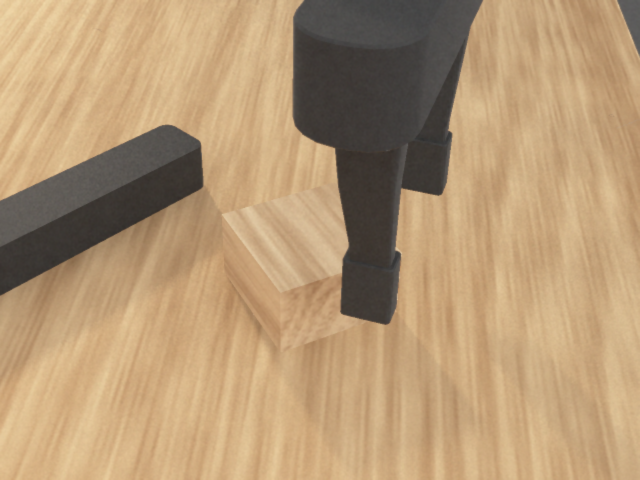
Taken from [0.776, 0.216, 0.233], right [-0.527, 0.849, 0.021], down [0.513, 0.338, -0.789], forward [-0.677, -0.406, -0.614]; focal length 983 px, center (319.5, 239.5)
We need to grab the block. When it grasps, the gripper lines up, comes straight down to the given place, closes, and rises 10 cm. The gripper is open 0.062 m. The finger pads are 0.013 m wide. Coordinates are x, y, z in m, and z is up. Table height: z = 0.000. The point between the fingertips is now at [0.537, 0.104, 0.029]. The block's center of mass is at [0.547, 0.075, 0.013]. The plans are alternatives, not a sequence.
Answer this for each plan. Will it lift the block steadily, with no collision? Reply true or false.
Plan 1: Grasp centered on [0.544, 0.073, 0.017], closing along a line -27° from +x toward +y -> true
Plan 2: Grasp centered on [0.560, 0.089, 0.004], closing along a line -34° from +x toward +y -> true
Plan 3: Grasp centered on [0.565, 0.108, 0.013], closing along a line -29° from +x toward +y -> false
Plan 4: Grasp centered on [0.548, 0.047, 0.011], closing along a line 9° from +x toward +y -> false
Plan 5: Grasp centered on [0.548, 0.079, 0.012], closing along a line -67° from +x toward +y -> false
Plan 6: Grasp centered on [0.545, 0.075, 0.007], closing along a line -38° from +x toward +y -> true
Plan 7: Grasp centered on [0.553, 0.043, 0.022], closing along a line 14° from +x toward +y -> false
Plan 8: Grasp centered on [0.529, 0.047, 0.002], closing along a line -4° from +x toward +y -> false
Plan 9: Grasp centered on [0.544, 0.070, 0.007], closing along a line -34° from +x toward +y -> true
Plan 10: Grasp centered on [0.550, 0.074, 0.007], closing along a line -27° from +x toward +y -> true
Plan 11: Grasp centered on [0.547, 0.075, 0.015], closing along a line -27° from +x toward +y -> true
